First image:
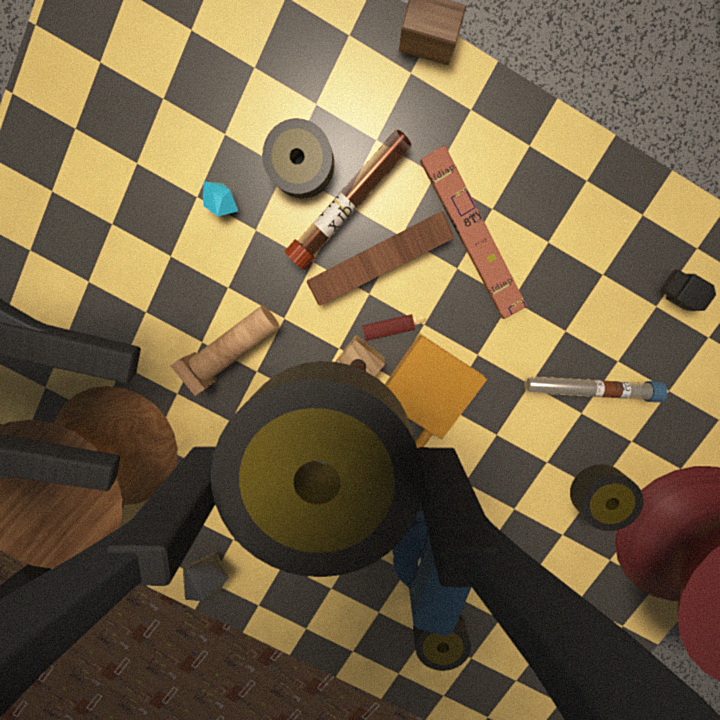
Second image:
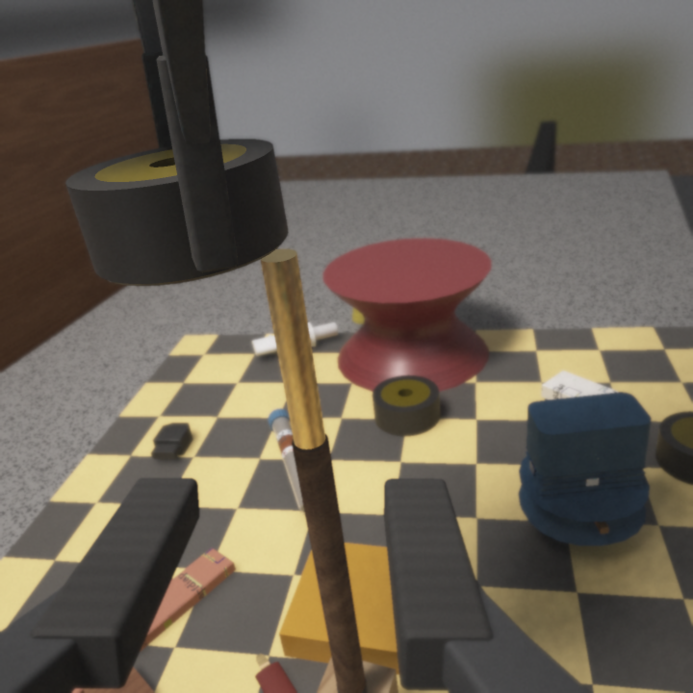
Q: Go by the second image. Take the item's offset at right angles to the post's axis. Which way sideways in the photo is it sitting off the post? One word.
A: left

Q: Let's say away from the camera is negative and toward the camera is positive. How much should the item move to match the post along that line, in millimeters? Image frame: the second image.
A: -4.6 mm

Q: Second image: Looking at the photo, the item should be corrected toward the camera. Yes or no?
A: No
